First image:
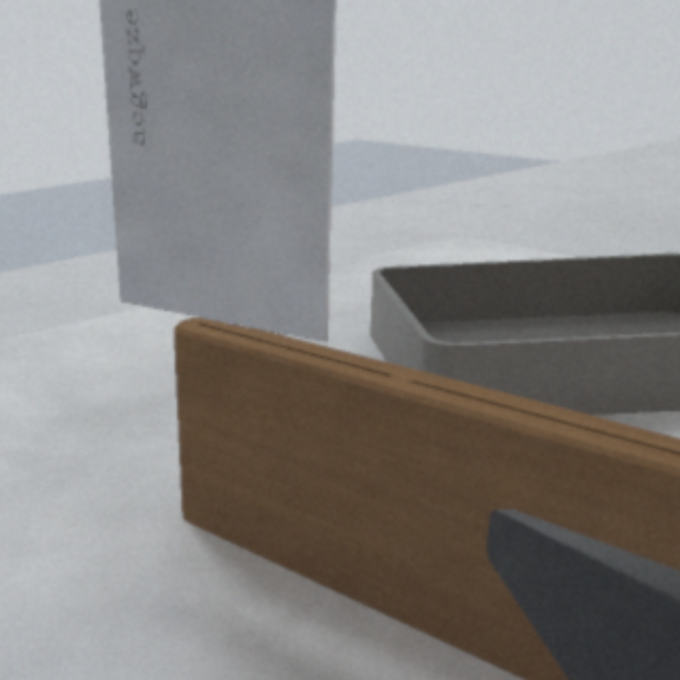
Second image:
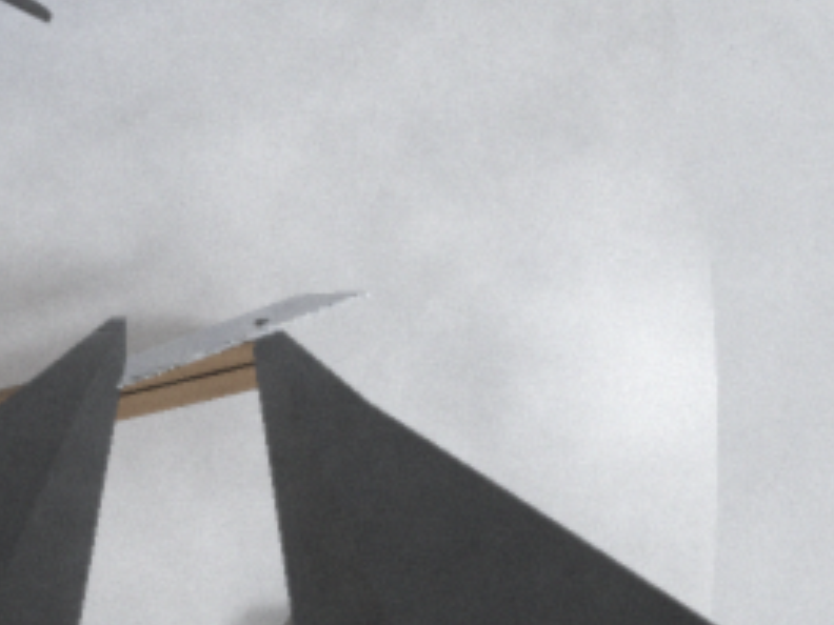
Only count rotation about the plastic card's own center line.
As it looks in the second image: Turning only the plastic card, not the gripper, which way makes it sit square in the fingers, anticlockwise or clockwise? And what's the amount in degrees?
21° clockwise

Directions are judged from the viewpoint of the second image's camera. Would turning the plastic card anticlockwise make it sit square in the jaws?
No
